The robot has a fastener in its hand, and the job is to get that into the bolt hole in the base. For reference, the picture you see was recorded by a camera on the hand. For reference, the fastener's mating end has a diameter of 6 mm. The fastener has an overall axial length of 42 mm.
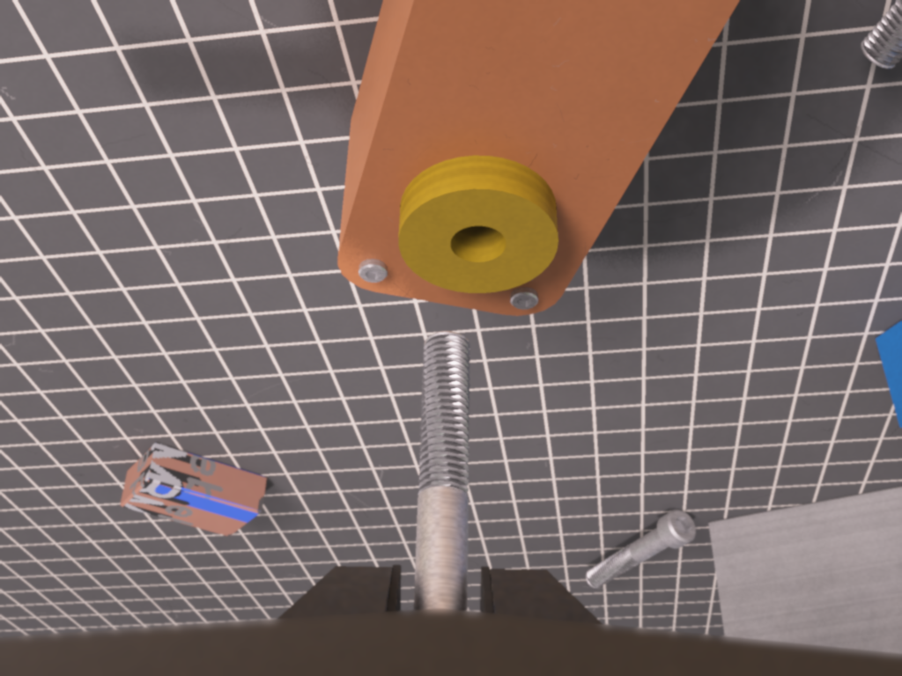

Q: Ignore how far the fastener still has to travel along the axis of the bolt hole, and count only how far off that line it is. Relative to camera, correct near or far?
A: Near
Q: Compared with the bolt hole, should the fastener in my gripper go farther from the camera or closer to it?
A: It should go closer to the camera.
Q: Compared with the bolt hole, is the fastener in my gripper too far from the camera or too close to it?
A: It's too far from the camera.
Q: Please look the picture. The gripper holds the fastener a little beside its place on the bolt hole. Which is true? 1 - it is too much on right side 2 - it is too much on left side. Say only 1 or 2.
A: 2
